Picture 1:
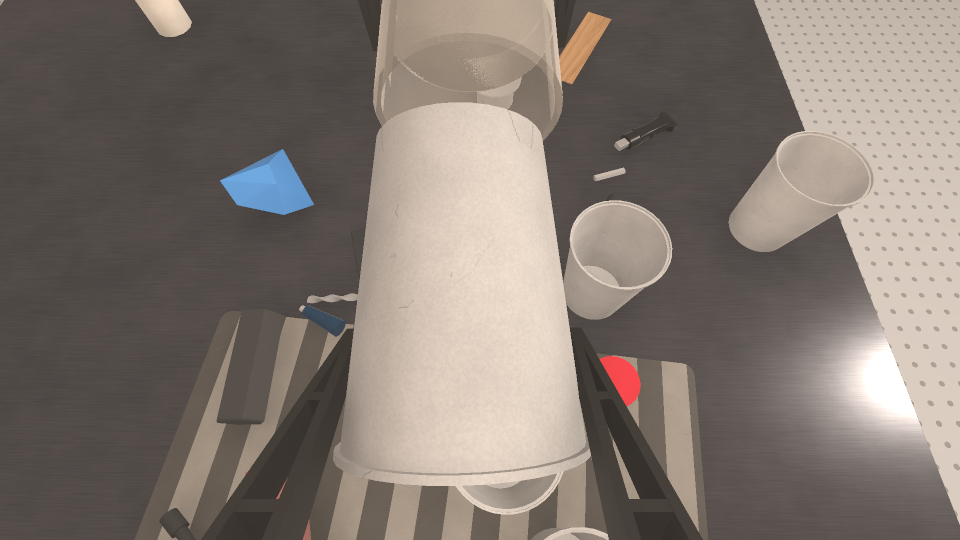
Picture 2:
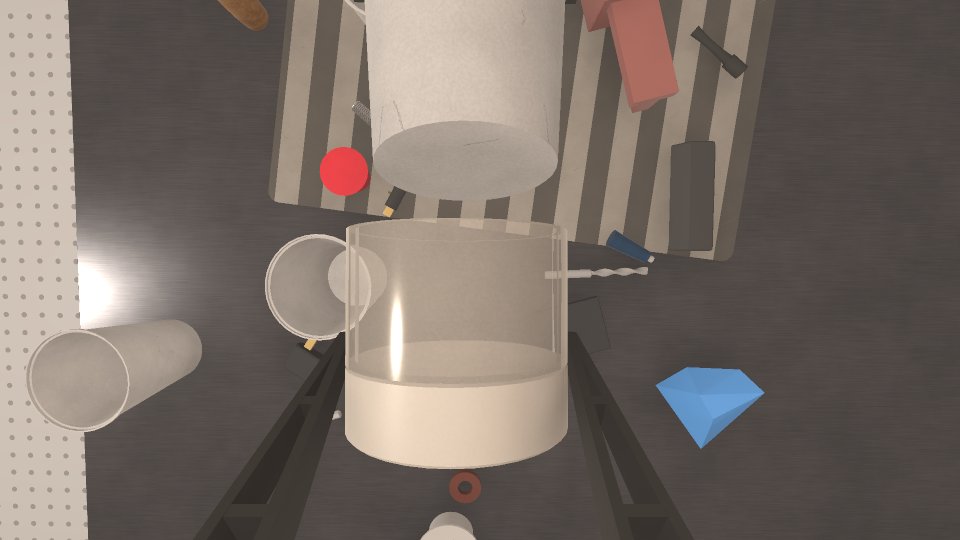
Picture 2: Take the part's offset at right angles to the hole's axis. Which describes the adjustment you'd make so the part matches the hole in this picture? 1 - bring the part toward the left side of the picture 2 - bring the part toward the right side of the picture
1
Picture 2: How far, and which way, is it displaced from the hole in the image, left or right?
2.3 mm right
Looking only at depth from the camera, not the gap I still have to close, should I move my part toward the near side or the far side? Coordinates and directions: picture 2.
Toward the far side.
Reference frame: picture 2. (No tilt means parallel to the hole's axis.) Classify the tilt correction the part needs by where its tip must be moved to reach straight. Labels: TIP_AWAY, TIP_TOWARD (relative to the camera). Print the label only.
TIP_AWAY
